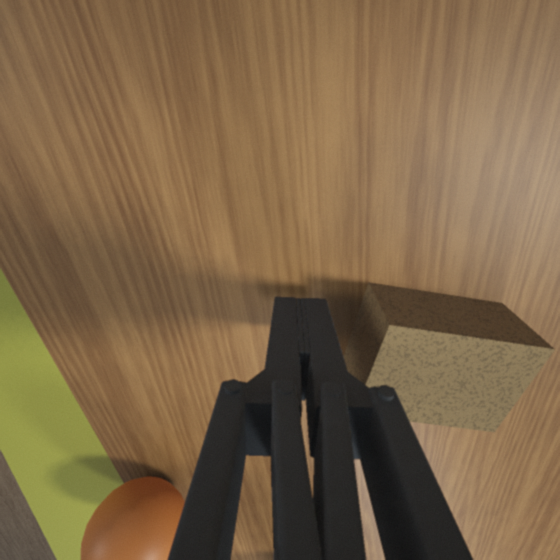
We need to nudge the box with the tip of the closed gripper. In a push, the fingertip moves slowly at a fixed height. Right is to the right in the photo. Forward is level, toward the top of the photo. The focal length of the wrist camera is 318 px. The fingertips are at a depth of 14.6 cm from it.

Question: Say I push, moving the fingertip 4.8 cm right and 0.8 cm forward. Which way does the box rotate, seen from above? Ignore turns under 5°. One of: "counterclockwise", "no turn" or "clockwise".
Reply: clockwise

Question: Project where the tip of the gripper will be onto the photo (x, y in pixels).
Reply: (407, 306)

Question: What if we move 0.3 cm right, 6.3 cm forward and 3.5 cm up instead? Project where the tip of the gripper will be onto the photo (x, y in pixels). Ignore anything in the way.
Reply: (319, 201)

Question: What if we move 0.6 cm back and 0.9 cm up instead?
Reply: (299, 341)

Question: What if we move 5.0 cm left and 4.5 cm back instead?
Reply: (201, 389)

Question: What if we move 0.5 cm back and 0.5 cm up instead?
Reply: (298, 335)
